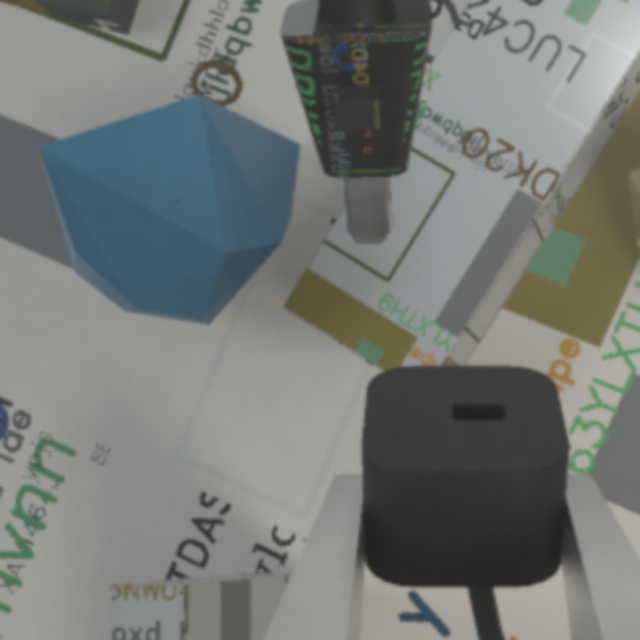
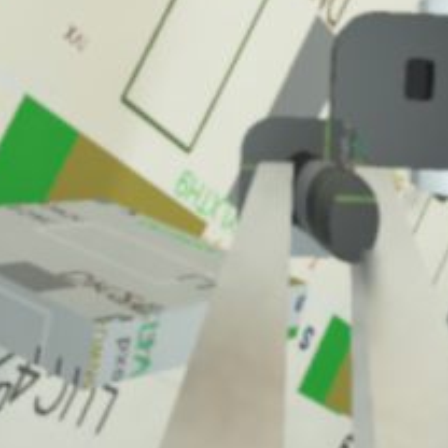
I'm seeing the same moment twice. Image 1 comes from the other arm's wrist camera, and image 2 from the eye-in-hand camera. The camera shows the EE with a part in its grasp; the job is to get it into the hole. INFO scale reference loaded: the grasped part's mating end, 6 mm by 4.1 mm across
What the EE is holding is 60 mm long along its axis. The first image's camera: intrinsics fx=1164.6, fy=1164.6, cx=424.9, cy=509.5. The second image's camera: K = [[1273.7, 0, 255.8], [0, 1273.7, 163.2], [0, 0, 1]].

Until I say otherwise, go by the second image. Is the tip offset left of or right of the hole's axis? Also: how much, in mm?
23 mm left
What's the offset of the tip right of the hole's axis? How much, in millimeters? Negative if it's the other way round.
-23
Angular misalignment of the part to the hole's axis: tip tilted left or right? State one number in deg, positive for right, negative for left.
-9
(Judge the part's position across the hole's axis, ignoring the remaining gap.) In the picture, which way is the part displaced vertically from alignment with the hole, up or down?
Down
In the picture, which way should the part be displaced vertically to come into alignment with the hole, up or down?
Up
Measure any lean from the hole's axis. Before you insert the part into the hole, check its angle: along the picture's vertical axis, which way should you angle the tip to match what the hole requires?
Down
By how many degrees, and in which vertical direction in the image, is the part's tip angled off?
2° up
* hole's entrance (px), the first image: (478, 411)
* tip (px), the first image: (370, 239)
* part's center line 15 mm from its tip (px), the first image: (364, 130)
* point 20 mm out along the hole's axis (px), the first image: (483, 255)
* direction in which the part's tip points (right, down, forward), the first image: [0.02, 0.75, 0.66]
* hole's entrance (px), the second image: (419, 79)
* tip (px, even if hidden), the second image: (268, 166)
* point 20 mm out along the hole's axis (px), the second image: (434, 78)
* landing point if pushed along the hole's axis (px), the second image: (269, 160)
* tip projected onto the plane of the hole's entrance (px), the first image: (373, 336)
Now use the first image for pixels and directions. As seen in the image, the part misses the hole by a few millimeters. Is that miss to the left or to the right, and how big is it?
To the left, 14 mm
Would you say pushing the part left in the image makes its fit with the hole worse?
Yes
